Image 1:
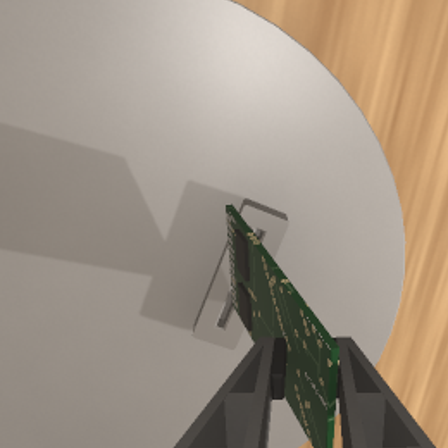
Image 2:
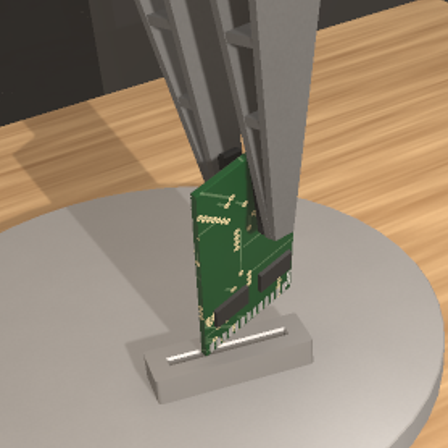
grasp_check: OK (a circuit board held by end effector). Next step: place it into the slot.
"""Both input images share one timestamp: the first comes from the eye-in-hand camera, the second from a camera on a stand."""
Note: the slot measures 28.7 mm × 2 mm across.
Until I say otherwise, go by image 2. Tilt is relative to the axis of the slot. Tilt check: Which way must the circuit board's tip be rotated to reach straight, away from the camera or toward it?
The tip must be rotated 20° toward the camera.
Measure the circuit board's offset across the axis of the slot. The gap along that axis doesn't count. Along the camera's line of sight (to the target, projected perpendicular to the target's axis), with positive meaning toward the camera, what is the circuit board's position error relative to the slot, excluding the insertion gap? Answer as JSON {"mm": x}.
{"mm": -6}
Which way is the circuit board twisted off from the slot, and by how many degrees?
Counterclockwise, 25°
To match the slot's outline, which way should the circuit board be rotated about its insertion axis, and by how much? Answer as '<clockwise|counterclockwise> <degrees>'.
clockwise 25
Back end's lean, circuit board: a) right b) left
a
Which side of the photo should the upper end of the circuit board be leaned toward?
The left.
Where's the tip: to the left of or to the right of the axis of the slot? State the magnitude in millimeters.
Right, 5 mm
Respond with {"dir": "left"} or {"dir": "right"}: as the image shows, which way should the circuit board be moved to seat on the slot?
{"dir": "left"}
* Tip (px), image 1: (232,257)
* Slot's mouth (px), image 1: (239,281)
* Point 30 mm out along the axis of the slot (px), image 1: (239,333)
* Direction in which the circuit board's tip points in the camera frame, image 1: [-0.43, -0.52, 0.74]
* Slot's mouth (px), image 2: (227,346)
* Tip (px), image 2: (246,319)
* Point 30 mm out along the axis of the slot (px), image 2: (216,237)
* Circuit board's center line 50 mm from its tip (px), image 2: (246,179)
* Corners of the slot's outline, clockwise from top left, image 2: (168,359), (283,328), (286,333), (170,364)
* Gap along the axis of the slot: 3 mm
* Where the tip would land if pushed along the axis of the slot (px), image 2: (247,329)
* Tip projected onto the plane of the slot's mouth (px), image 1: (232,253)
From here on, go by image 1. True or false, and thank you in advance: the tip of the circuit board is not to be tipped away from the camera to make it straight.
False
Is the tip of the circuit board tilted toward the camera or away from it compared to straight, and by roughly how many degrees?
Toward the camera, 10°
